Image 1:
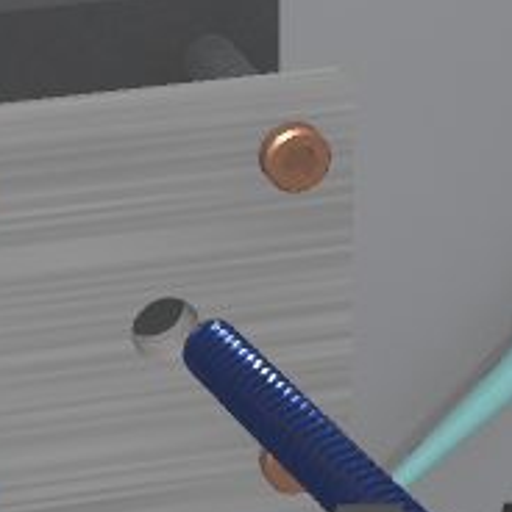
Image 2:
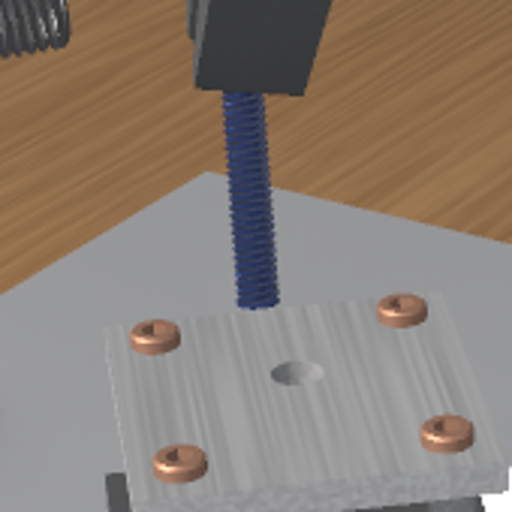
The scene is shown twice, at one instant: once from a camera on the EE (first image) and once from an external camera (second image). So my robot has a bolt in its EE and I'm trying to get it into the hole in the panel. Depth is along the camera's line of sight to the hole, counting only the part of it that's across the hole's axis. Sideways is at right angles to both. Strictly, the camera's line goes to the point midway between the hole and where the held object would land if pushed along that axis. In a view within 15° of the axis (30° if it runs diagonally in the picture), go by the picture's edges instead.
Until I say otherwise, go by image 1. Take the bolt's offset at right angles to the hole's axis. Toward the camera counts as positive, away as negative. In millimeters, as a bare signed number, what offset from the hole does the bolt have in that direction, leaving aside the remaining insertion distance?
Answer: 3

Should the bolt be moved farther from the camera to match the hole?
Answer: Yes

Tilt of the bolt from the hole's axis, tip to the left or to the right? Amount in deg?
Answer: Left, 10.3°

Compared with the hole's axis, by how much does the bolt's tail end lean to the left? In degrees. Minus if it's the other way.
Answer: -10.3

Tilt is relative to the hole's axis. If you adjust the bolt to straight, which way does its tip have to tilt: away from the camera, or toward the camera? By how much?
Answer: Away from the camera, 6.1 degrees

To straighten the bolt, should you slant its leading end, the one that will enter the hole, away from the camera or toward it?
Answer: away

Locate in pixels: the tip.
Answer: (207, 346)

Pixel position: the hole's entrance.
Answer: (165, 329)

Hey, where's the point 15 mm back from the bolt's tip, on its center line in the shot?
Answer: (320, 456)

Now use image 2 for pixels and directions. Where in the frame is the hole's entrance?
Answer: (297, 373)

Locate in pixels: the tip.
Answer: (258, 304)

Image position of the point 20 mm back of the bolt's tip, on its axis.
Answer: (245, 127)

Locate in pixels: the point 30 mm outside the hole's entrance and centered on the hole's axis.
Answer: (281, 125)

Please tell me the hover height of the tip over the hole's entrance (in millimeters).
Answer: 9 mm

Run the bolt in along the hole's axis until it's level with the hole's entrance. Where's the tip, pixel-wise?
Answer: (263, 374)

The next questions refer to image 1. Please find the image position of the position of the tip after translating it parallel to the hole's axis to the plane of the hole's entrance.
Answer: (172, 288)
